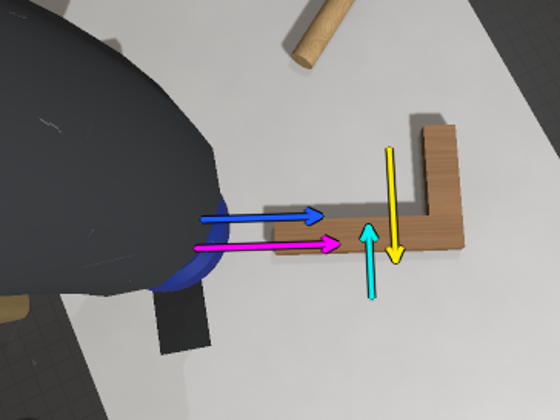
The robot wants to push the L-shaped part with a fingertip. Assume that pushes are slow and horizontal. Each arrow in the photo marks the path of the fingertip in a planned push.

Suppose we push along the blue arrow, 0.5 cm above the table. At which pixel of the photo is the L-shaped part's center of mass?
(393, 213)

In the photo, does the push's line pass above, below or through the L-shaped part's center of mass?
Through it

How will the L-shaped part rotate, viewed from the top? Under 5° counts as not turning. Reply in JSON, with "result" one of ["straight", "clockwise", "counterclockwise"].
{"result": "straight"}
